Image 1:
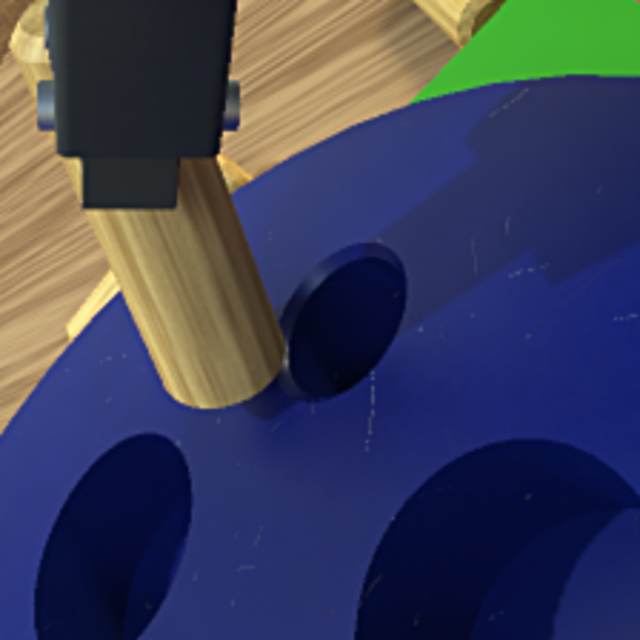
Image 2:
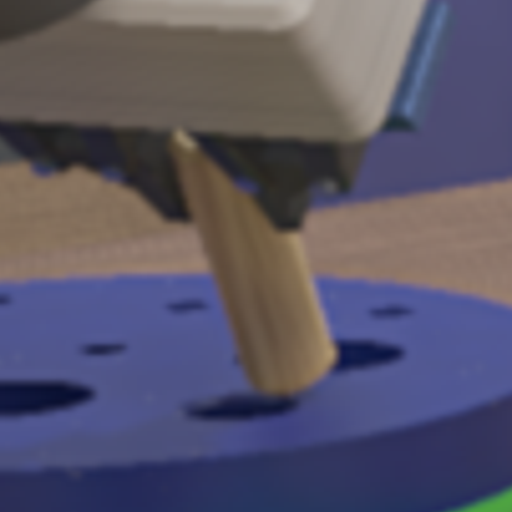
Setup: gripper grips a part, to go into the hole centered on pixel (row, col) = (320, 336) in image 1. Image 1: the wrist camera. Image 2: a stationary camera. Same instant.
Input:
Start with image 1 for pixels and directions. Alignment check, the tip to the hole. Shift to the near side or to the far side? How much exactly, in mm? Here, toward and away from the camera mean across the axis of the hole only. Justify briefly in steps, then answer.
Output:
Image 1: tip at (226, 368), hole at (336, 320)
Image 2: tip at (291, 370), hole at (238, 406)
Let g be the gap along the axis, d the offset away from image 1's camera, and s the offset downward in image 1
s ≈ 13.4 mm
In image 1 it looks 8.4 mm out along the axis: 0.8 g + 0.59 d - 0.03 s = 8.4
In image 2 it looks 10.2 mm across the axis (right is positive): 1.0 d = 10.2
Solving: g = 3.5 mm, d = 10.2 mm
Answer: near side, 10.2 mm

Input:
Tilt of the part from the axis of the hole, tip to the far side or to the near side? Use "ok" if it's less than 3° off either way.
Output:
far side

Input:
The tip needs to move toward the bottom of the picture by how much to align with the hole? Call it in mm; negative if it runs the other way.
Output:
-13.4
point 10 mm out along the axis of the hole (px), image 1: (282, 283)
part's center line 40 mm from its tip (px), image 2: (239, 205)
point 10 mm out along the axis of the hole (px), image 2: (237, 353)
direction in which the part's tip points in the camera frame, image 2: [0.19, 0.85, 0.49]
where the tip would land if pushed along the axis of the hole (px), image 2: (291, 389)
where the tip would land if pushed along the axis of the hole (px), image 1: (245, 380)

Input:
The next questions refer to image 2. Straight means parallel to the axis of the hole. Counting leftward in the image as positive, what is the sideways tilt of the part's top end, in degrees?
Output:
13°
